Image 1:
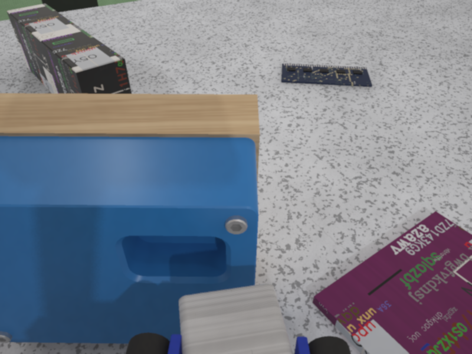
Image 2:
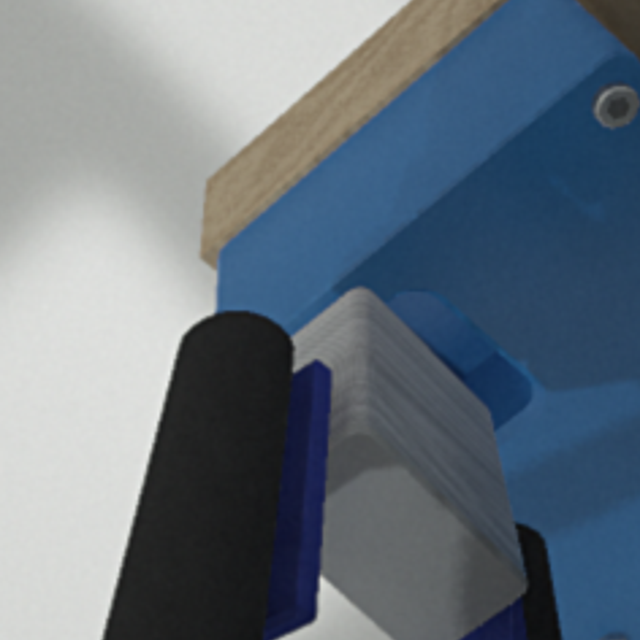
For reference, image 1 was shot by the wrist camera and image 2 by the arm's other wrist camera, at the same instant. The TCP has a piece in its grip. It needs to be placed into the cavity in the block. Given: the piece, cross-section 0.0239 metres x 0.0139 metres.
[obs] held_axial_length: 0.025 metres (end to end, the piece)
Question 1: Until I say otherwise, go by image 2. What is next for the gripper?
Tilt the piece's tail end 5° right and 9° away from the camera, pivoting on its leading end. Move the piece 5.8 mm right and 13.6 mm away from the camera. Then guide it straight in.

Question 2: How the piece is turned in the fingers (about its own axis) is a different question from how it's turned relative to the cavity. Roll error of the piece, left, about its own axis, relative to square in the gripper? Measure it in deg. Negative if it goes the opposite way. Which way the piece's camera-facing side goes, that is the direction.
0
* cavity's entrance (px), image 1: (175, 261)
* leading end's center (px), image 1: (226, 303)
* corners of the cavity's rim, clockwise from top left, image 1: (117, 238), (225, 239), (226, 281), (130, 280)
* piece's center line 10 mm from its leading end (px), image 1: (233, 340)
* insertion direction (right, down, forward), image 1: [0.01, -0.65, 0.76]
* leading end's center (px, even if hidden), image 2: (385, 384)
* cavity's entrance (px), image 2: (434, 386)
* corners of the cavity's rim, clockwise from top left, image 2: (312, 371), (417, 286), (548, 400), (448, 475)
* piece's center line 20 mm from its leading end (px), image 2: (391, 512)
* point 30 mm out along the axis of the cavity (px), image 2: (490, 594)
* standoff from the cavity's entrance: 11.8 mm
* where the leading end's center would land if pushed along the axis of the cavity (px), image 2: (372, 318)
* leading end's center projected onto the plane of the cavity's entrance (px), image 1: (228, 265)
